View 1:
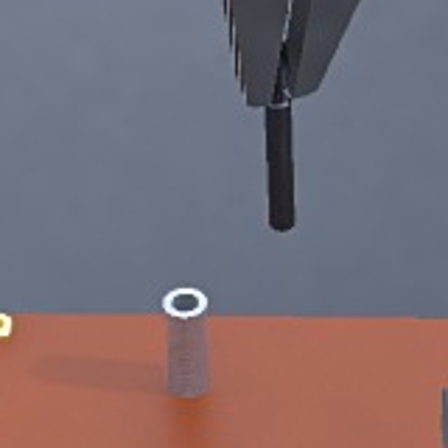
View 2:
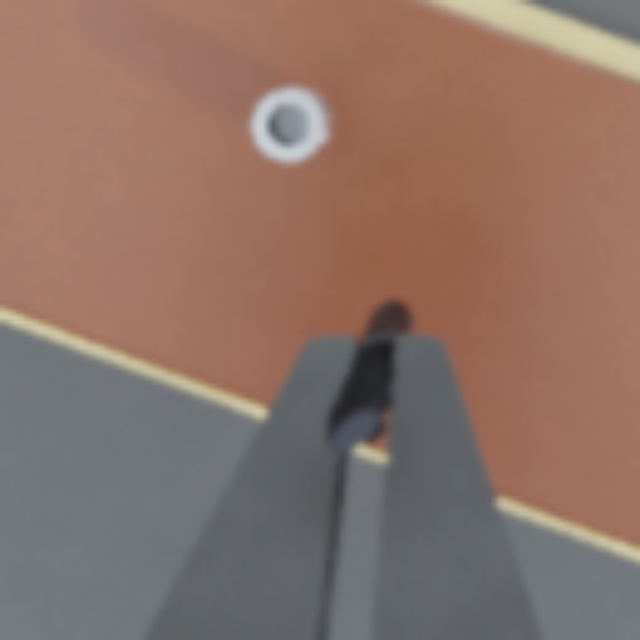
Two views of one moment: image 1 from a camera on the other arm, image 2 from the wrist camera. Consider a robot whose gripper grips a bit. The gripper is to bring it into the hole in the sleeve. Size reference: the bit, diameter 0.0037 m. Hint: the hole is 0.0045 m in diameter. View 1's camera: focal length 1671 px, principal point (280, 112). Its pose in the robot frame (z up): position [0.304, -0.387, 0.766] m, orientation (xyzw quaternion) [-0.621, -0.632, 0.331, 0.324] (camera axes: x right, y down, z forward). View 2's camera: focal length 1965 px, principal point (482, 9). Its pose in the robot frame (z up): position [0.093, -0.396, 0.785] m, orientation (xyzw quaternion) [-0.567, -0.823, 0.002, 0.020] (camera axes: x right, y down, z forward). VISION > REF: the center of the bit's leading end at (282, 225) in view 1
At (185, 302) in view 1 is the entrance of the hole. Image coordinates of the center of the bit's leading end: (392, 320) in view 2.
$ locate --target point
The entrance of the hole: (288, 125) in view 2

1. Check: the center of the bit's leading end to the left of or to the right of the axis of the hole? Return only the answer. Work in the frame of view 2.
Right
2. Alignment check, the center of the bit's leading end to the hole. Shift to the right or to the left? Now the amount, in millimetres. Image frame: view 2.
10.7 mm left
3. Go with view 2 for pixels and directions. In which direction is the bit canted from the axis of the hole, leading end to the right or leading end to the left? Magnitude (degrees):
1.7° right
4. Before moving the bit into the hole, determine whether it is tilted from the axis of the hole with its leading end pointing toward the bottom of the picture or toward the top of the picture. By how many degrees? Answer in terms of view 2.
0.2° up
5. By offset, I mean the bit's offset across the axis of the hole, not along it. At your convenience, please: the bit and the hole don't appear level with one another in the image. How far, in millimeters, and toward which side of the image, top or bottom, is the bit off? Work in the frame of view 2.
Toward the bottom, 16.1 mm
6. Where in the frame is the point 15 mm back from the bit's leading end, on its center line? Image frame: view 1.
(279, 142)
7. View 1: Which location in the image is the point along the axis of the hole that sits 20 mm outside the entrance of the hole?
(180, 203)
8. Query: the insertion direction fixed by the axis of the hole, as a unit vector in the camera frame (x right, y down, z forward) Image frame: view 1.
[0.00, 0.82, 0.57]
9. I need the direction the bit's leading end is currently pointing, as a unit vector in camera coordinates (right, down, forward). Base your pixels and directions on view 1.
[0.03, 0.81, 0.58]
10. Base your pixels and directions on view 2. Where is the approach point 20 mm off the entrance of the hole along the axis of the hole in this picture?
(273, 132)
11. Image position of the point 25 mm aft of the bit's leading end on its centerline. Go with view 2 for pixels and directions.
(376, 366)
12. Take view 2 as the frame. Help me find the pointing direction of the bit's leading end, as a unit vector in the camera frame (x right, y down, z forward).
[0.00, 0.02, 1.00]
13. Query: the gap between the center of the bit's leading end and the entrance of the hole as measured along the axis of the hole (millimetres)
24.9
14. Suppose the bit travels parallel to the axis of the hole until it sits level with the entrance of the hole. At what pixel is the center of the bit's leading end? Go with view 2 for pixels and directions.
(395, 287)
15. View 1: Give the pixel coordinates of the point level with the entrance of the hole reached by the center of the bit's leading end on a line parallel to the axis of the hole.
(282, 352)
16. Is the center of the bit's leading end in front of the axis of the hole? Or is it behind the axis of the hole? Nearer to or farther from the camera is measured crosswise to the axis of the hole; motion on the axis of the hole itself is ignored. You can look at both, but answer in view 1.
In front
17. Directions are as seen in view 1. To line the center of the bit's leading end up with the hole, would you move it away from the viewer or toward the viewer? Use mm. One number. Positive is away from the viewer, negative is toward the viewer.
12.1
